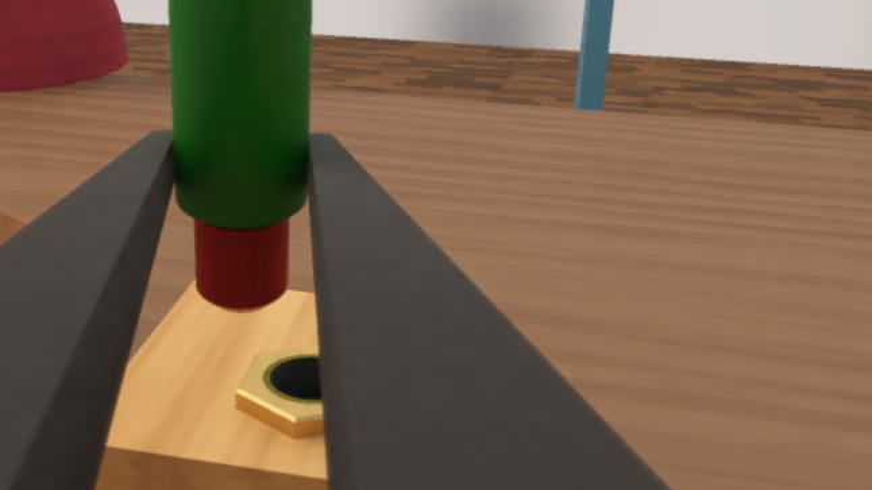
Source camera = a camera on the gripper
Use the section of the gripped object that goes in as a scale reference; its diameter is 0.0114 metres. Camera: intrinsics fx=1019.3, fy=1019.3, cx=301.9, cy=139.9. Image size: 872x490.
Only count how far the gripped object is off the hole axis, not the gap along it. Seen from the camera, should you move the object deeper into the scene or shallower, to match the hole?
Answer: Deeper
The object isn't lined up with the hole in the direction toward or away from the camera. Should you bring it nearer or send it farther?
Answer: Farther
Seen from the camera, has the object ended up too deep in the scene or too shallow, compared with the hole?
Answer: Too shallow
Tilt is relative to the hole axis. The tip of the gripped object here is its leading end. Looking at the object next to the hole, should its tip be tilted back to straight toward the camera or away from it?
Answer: Its tip should be tilted back toward the camera.
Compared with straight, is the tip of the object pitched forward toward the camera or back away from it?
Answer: The tip is pitched back away from the camera.
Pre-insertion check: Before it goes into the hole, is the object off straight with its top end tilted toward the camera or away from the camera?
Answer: Its top end is tilted 9° toward the camera.
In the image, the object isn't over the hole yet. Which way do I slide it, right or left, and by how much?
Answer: Right, 9.3 mm
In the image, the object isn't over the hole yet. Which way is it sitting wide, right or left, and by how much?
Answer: Left, 9.3 mm
